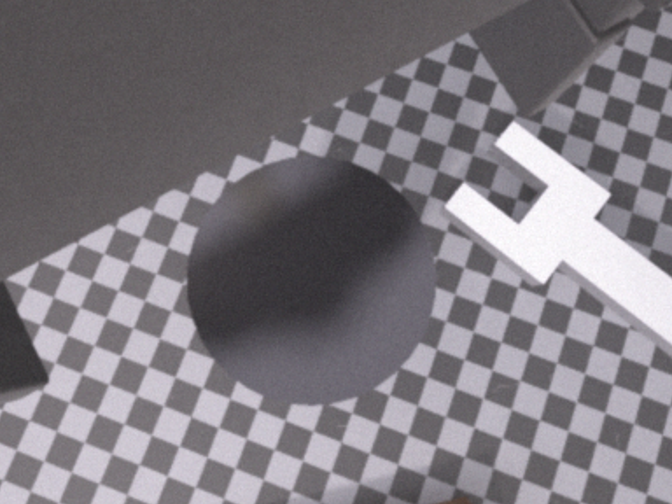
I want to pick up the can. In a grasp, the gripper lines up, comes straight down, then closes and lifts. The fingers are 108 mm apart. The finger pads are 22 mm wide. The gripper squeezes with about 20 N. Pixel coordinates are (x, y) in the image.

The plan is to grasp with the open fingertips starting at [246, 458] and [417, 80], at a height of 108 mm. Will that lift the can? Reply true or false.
true
